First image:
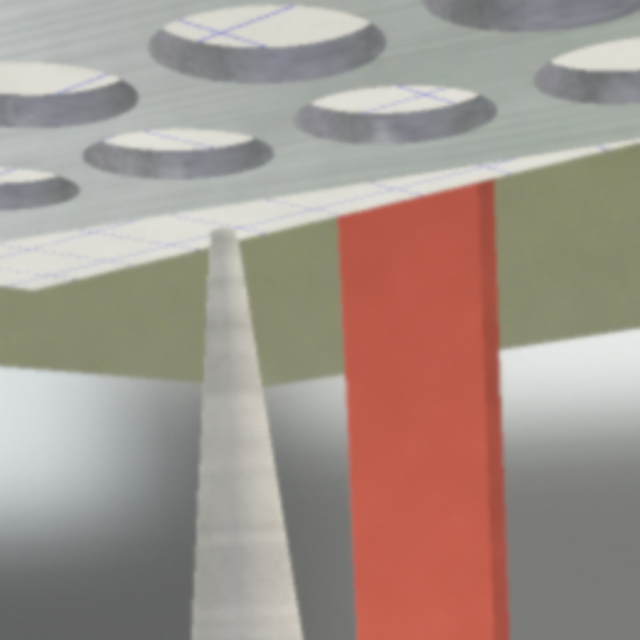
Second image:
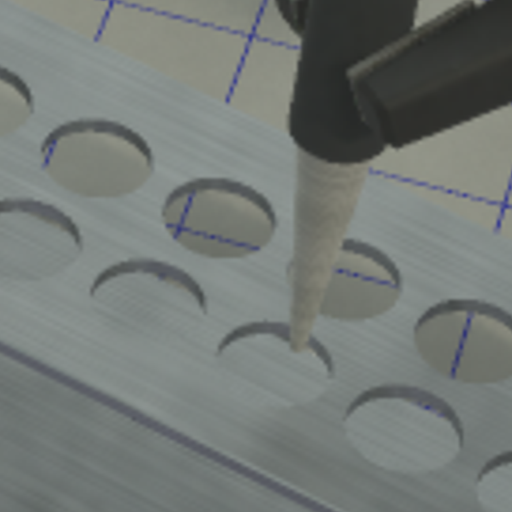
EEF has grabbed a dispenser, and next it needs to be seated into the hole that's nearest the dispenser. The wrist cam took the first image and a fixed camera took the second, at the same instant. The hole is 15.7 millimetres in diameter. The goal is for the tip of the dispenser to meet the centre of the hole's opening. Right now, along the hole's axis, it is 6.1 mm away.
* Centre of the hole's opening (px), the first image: [179, 156]
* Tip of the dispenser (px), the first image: [223, 230]
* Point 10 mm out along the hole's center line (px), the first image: [186, 282]
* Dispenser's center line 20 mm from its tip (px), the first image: [237, 478]
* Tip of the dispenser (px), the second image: [297, 347]
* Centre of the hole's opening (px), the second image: [274, 363]
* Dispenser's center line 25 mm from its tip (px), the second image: [323, 211]
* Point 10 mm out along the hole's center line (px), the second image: [284, 311]
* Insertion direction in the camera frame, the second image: [-0.06, 0.70, 0.71]
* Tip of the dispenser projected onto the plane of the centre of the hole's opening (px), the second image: [290, 379]
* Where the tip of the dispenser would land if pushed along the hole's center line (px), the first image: [218, 153]
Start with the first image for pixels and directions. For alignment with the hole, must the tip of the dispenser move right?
No
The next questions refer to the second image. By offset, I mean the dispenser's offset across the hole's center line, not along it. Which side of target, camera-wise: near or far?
Near.
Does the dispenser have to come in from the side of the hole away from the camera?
No
